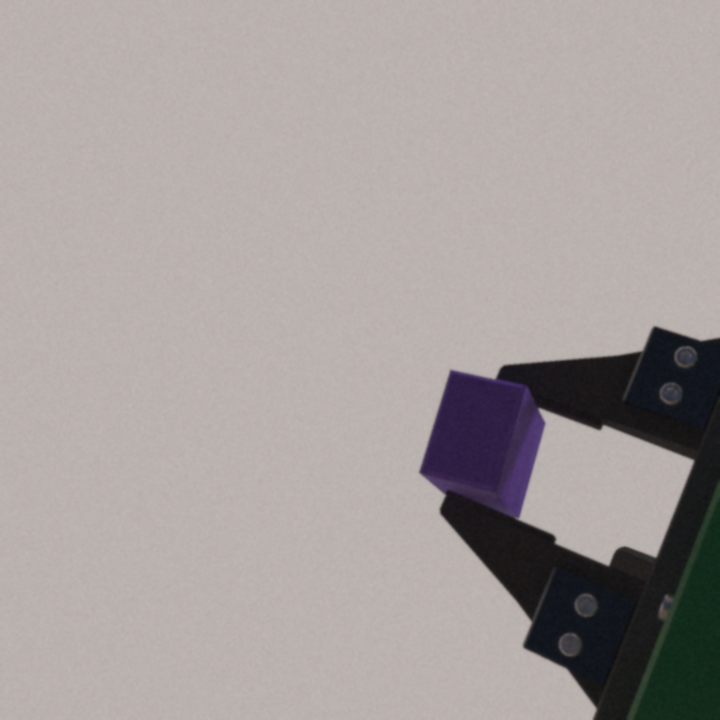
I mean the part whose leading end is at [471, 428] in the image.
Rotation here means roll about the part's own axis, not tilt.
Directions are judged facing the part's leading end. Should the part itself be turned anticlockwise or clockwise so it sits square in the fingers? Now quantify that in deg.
Clockwise, 8°
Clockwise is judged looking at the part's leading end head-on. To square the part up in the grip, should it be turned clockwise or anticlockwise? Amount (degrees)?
Clockwise, 8°
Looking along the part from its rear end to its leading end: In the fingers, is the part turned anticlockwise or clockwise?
Clockwise
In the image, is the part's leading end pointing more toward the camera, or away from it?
Toward
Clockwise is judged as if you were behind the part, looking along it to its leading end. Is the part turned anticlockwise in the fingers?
No
